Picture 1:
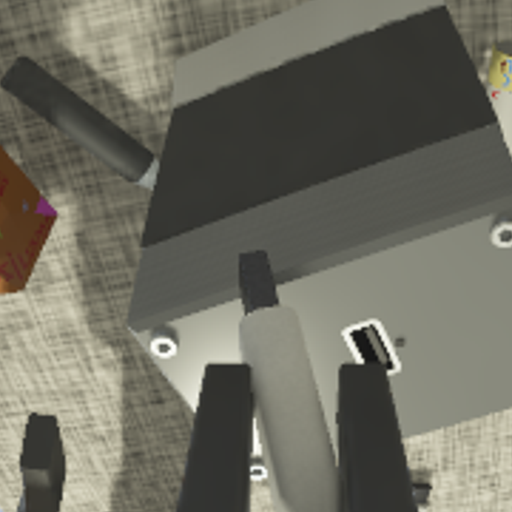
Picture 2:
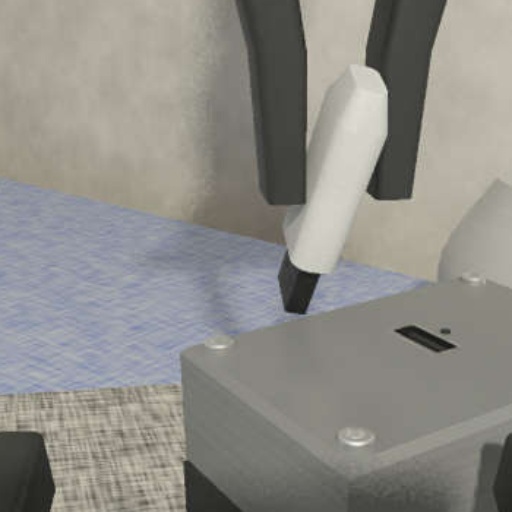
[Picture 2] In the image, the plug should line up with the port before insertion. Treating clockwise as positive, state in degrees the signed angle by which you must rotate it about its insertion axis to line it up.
-24°

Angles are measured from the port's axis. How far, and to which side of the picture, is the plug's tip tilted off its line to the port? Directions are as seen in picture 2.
17° to the left

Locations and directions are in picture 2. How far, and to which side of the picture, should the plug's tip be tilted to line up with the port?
17° to the right

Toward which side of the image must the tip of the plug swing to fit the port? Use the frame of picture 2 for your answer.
Right

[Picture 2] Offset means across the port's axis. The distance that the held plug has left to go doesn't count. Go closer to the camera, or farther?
Closer.

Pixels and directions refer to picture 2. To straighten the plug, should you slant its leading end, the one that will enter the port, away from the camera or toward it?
toward

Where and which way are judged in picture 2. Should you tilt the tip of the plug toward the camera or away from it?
toward

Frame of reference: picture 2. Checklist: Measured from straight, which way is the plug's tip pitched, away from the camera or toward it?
The tip is pitched 15° away from the camera.

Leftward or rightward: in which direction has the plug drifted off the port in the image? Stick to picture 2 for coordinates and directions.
Leftward

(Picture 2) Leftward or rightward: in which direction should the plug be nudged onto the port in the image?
Rightward

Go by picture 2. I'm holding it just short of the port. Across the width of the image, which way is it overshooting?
To the left.
